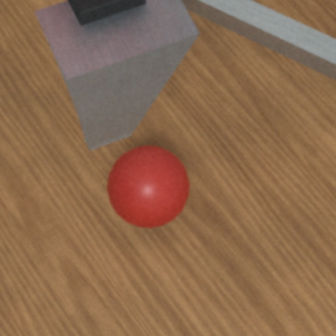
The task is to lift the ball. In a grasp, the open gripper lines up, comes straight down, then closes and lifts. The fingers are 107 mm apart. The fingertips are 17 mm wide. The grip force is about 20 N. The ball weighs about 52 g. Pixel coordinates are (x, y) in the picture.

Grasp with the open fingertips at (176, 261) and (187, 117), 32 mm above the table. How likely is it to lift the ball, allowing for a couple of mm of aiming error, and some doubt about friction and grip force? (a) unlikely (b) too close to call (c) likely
b
